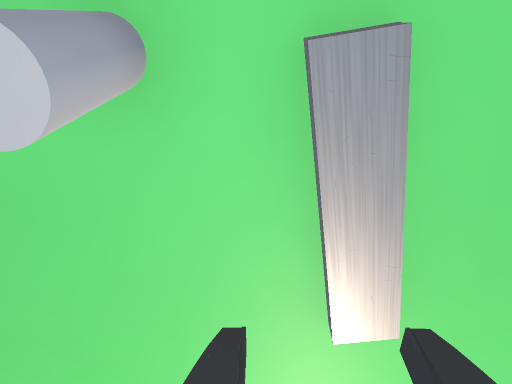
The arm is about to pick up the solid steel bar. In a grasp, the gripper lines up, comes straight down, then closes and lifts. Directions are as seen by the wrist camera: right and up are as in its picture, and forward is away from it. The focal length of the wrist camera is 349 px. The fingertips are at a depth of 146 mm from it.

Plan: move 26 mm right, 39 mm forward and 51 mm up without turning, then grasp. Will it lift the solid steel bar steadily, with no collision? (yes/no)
yes
